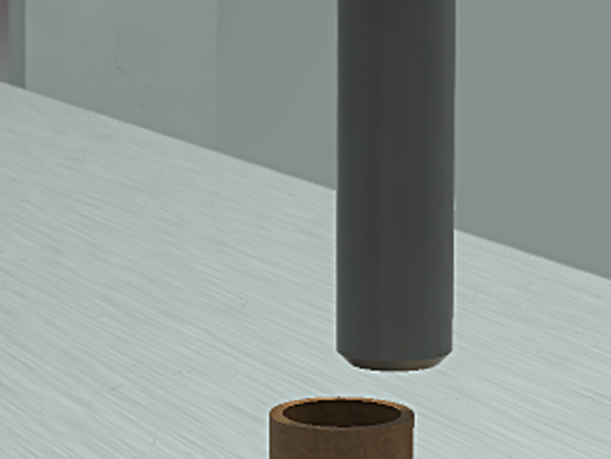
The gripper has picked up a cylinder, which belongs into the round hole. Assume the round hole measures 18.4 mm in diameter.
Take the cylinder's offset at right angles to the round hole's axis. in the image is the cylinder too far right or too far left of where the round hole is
too far right

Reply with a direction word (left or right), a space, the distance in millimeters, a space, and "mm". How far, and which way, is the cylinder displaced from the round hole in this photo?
right 7.9 mm
